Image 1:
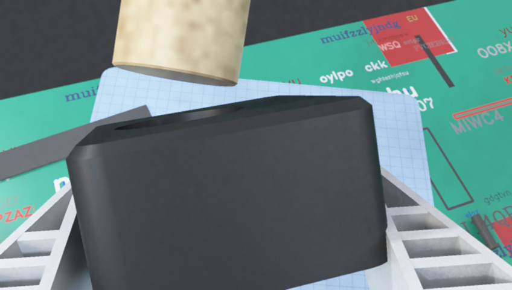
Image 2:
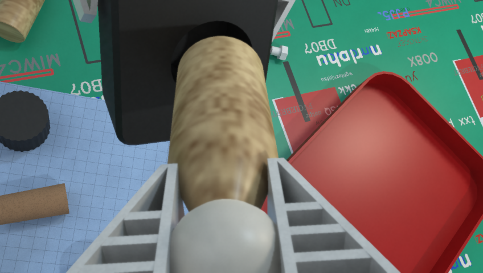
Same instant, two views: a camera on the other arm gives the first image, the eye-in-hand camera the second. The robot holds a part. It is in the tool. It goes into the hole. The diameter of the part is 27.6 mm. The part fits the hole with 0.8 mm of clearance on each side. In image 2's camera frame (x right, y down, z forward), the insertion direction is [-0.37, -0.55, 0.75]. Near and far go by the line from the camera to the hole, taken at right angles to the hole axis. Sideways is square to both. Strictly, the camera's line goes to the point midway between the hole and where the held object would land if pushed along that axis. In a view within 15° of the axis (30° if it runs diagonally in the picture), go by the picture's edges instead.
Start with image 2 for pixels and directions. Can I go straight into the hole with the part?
Not yet. Swing the part's tail end 16 degrees right and 10 degrees farther from the camera, pivoting on its leading end. Then push it straight in.
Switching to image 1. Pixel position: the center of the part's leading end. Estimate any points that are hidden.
[175, 76]
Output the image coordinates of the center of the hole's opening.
[180, 117]
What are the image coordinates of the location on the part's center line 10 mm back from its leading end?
[182, 31]
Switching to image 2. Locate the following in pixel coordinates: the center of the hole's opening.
[213, 62]
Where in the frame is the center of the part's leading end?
[220, 75]
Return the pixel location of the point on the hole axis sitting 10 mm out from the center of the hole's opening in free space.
[223, 75]
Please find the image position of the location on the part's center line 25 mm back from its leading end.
[222, 118]
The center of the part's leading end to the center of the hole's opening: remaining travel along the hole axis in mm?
9.2 mm
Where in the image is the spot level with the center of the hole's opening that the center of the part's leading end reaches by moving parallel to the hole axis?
[211, 62]
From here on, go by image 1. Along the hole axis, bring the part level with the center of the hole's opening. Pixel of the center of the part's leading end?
[183, 117]
